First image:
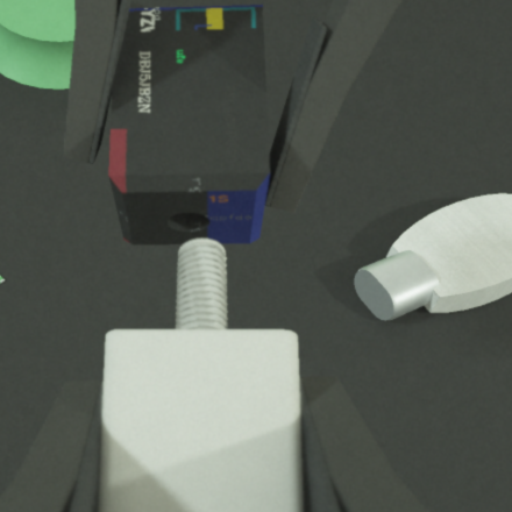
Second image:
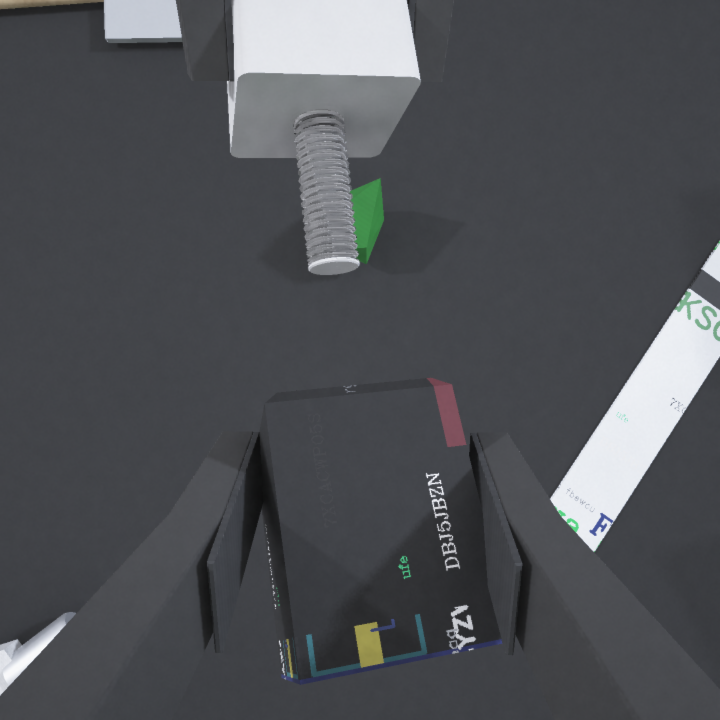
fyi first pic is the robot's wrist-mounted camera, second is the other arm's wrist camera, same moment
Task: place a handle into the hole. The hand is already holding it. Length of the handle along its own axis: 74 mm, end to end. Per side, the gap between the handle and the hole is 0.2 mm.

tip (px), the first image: [201, 253]
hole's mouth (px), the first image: [188, 222]
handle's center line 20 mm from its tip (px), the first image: [201, 358]
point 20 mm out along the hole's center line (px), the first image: [188, 319]
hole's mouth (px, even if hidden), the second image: [344, 411]
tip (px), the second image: [334, 268]
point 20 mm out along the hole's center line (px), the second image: [326, 307]
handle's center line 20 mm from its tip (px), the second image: [320, 141]
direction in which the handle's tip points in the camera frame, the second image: [0.11, 0.99, -0.12]
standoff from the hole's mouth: 15.8 mm
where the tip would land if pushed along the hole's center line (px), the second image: [351, 365]
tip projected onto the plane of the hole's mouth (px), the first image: [201, 168]

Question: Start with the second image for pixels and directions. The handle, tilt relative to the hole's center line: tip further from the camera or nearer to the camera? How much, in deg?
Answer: further, 14 degrees

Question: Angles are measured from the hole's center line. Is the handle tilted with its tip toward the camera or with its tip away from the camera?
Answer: It's tilted 14° with its tip away from the camera.

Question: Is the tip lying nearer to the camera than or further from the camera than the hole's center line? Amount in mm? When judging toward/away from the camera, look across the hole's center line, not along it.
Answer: nearer, 21.0 mm
